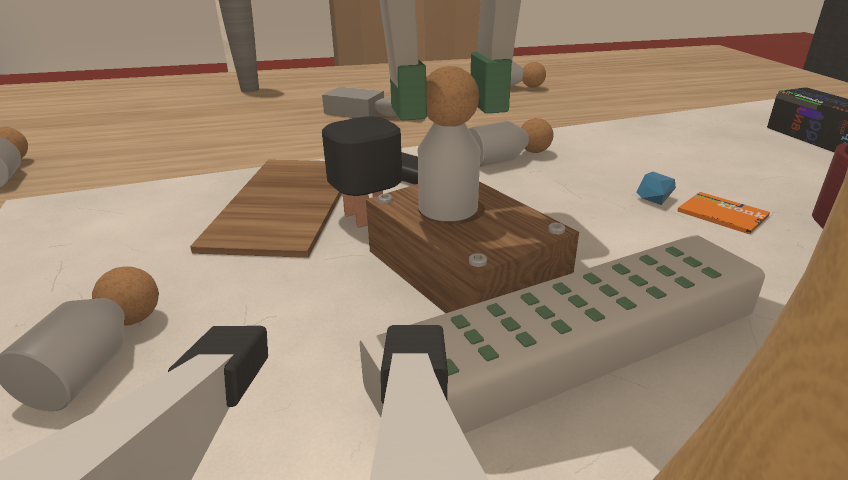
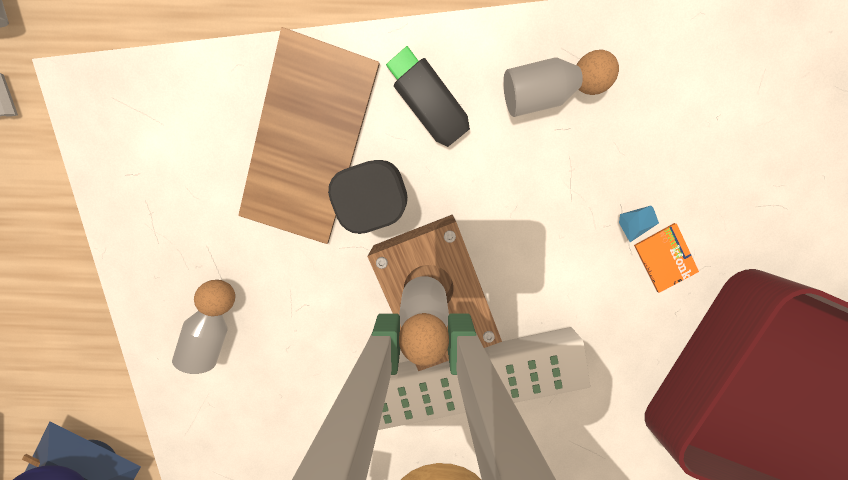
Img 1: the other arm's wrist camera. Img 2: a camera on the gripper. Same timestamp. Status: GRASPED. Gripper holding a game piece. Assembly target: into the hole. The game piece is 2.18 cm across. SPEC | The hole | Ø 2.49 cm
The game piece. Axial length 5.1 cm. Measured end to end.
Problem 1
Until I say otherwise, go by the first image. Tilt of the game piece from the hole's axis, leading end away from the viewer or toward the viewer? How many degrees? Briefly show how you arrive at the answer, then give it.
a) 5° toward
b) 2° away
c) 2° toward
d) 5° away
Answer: If it were straight, the game piece would be seen about 64° from end-on
It's seen about 62° from end-on
Its rear end leans 64 - 62 = 2° toward the viewer, so its leading end points away from the viewer
Answer: b
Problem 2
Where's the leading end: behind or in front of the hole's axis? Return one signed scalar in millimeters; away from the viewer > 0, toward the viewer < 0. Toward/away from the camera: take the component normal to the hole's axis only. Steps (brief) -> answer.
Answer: The first image: leading end at (448, 207), hole at (451, 208)
The second image: leading end at (424, 296), hole at (428, 288)
Let g be the gap along the axis, d the offset away from the first image's camera, and s the offset to the right in the first image
s ≈ -1.3 mm
In the first image it looks 0.3 mm out along the axis: 0.9 g + 0.44 d = 0.3
In the second image it looks 3.8 mm out along the axis: 0.34 g - 0.89 d + 0.29 s = 3.8
Solving: g = 2.2 mm, d = -3.8 mm
Answer: -3.8
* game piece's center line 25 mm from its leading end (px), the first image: (449, 143)
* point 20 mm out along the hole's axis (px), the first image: (452, 158)
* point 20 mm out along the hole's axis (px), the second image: (429, 304)
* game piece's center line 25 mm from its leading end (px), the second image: (424, 319)
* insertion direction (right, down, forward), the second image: [0.00, -0.22, 0.98]
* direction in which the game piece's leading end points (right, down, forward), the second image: [0.00, -0.24, 0.97]
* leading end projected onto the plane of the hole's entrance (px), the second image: (424, 295)
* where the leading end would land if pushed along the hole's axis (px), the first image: (448, 213)
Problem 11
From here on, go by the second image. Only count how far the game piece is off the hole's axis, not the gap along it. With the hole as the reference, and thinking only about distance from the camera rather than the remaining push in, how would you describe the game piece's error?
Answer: Further from the camera than the target
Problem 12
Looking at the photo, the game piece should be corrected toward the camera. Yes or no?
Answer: Yes
